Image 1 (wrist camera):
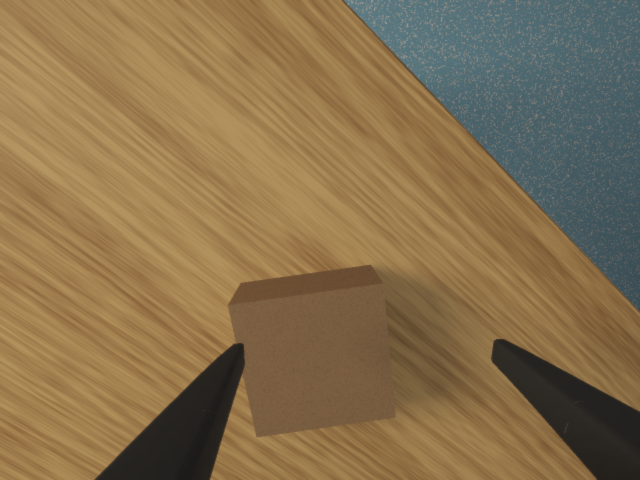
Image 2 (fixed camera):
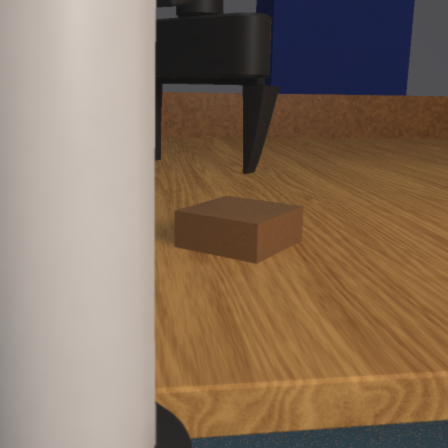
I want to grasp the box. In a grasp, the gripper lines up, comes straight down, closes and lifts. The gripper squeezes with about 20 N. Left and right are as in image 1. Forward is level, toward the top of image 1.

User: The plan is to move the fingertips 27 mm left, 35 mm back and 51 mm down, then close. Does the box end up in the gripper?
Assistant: Yes

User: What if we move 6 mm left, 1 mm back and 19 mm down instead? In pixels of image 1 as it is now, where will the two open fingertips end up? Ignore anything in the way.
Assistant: [239, 333] and [459, 330]

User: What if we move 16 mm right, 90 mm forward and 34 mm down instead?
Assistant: [281, 144] and [507, 146]
